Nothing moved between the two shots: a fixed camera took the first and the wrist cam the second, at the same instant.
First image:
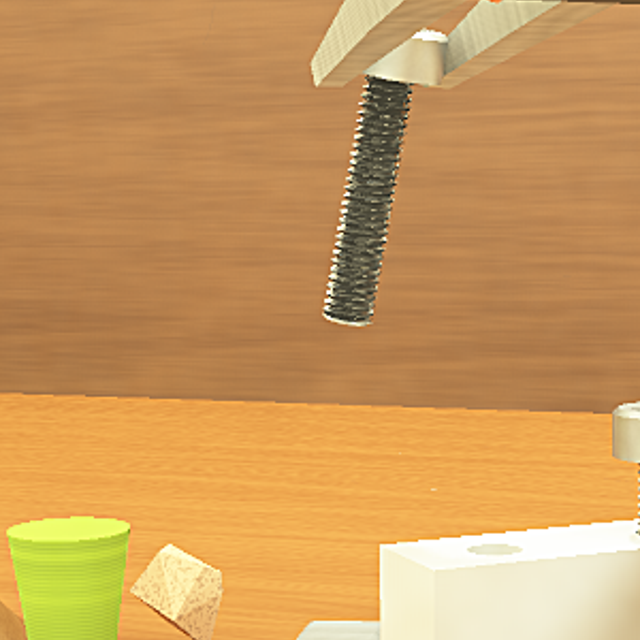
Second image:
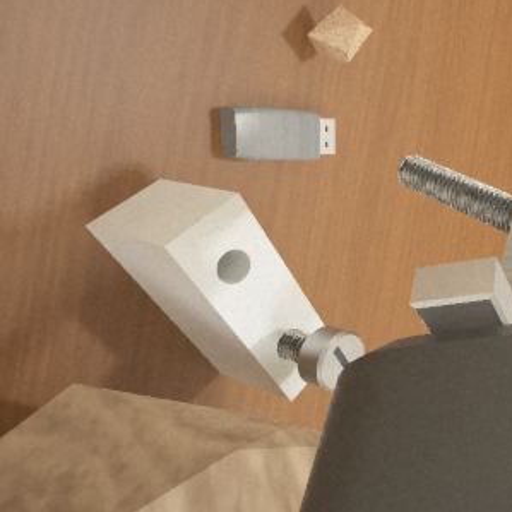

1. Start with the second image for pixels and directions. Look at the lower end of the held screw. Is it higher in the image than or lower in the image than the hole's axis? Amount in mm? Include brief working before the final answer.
Leading end at [409, 170], hole at [234, 266]
Gap along the axis ≈ 38.8 mm
Pushed straight in, it lands at [313, 157]
Its miss has a component of 121.6 px toward the top of the picture
Scale that way ≈ 3.28 px/mm
Offset = 121.6 / 3.28 = 37.1 mm
Answer: higher, 37.1 mm
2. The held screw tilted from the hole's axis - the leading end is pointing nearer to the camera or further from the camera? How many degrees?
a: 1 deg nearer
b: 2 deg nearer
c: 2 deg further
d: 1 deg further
c
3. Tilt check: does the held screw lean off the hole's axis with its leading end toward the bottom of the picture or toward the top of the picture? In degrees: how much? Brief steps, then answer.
Leading end at [409, 170]
30 mm back along its center line: [488, 204]
If it were straight, that would be at [497, 181]
The difference has a component of 25.1 px toward the bottom of the picture
At about 3.7 px/mm, that's 25.1 / 3.7 = 6.8 mm
Its rear end leans asin(6.8 / 30) = 13° that way, so its leading end points toward the top of the picture
Answer: up, 13 deg
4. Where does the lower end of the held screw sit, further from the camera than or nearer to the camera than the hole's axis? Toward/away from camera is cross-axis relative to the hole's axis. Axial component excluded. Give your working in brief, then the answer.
The second image: leading end at [409, 170], hole at [234, 266]
The first image: leading end at [346, 320], hole at [494, 549]
Let g be the gap along the axis, d the offset away from the second image's camera, and s the offset downward in the second image
s ≈ -37.1 mm
In the second image it looks 33.2 mm out along the axis: 0.6 g + 0.79 d + 0.14 s = 33.2
In the first image it looks 44.3 mm out along the axis: 0.98 g + 0.19 d - 0.07 s = 44.3
Solving: g = 38.9 mm, d = 19.1 mm
Answer: further
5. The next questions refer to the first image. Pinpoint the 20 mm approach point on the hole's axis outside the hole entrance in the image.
[493, 438]
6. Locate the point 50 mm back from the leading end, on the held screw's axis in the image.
[393, 63]
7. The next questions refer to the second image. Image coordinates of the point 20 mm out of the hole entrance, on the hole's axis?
[282, 279]
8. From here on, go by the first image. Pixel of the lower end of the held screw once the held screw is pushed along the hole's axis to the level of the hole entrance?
[349, 517]
